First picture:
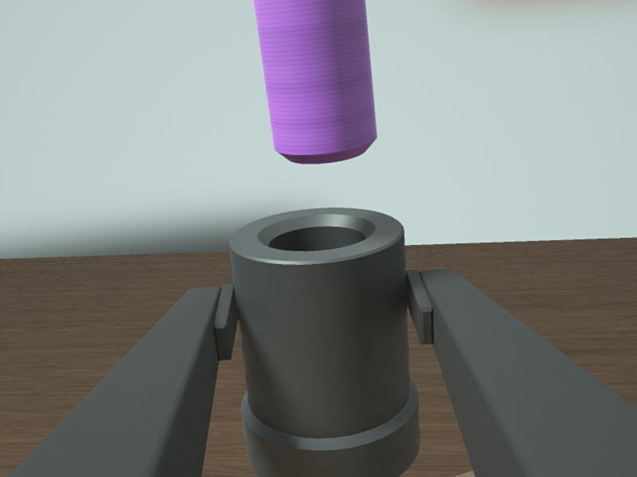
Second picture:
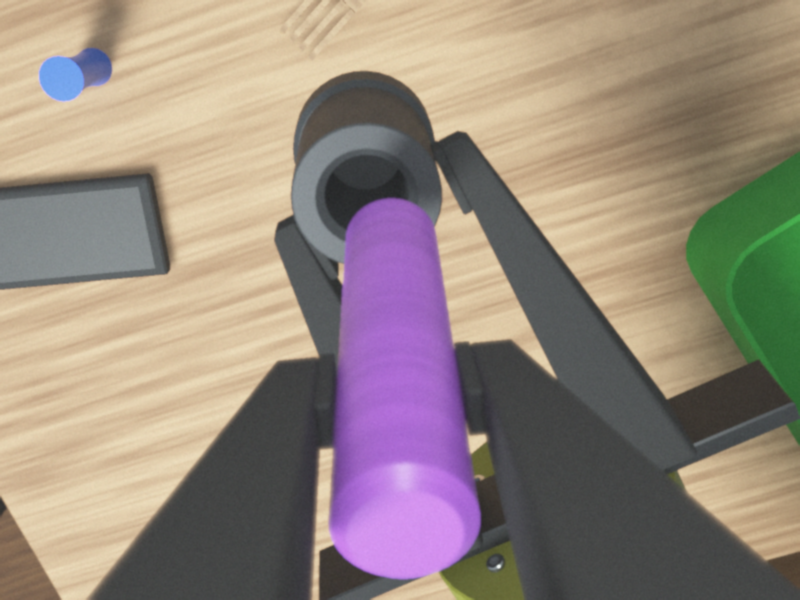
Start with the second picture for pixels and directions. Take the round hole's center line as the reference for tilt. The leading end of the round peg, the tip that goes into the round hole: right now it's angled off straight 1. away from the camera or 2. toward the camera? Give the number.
2
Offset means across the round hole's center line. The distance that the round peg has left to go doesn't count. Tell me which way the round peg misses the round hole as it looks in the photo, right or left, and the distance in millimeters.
Right, 4.1 millimeters
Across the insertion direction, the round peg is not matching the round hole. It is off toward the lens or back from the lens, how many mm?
Back from the lens, 2.7 mm.
